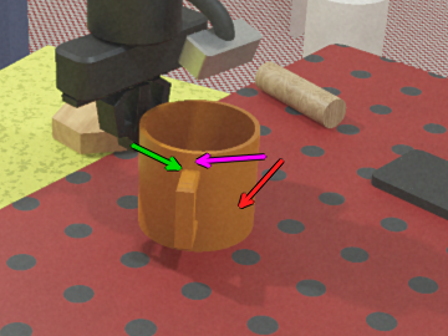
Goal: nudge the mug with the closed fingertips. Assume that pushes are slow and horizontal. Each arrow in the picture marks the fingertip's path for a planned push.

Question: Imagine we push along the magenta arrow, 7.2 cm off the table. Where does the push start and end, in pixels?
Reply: From (263, 156) to (198, 161)

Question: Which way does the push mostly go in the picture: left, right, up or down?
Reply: left

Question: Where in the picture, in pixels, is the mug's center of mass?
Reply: (196, 186)

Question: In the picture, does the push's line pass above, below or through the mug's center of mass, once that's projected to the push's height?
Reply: Below it

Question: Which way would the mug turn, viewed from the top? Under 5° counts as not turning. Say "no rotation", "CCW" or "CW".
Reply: CW
